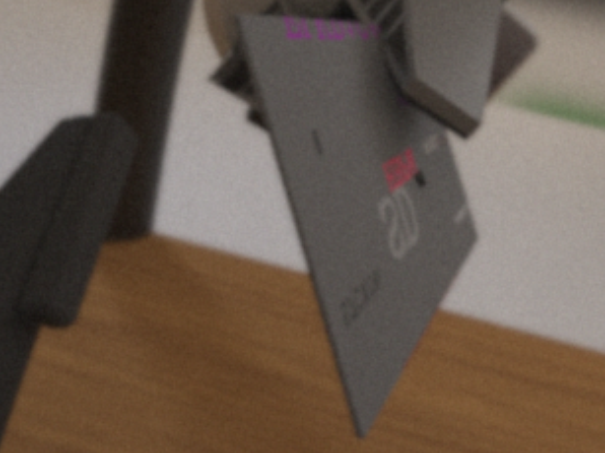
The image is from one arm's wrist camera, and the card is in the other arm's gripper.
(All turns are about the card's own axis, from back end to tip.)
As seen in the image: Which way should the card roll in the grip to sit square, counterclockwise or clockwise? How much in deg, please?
Counterclockwise, 30°
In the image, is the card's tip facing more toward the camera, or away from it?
Toward
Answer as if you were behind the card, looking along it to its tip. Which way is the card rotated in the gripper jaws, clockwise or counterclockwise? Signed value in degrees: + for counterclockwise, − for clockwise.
30
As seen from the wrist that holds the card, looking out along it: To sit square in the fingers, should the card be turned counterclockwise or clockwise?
Clockwise
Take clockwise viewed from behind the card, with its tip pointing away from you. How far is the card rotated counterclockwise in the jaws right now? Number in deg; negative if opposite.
30
